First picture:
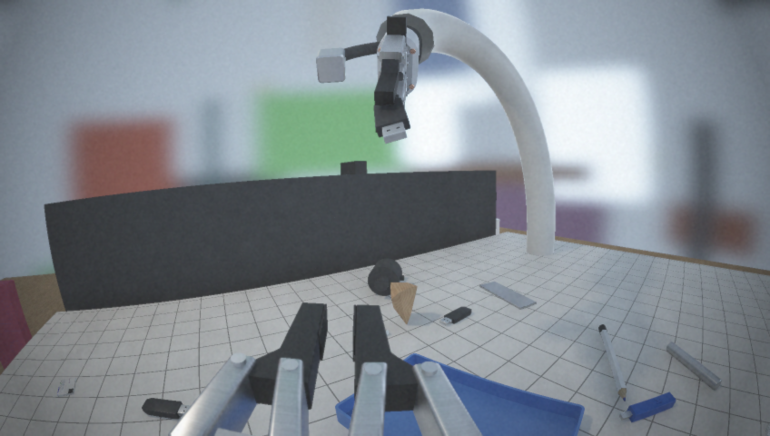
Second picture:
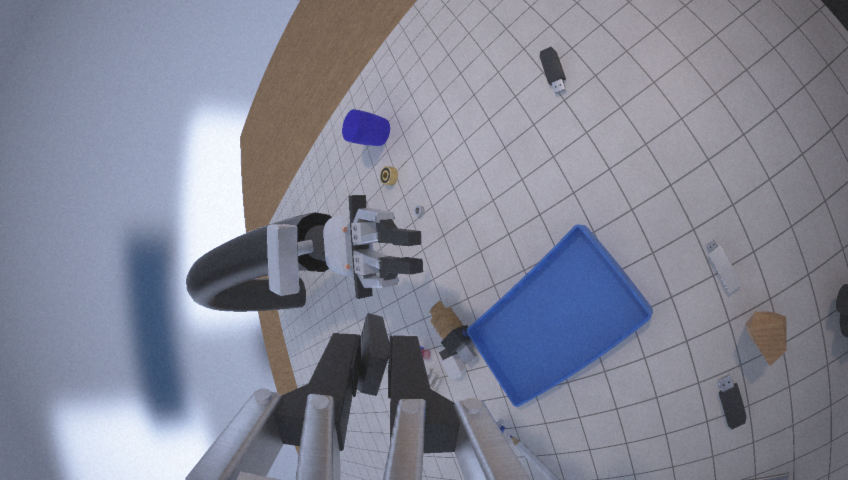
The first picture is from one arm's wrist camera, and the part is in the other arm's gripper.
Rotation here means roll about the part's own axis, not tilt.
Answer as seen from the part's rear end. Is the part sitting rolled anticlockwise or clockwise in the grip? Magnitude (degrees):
clockwise, 15°
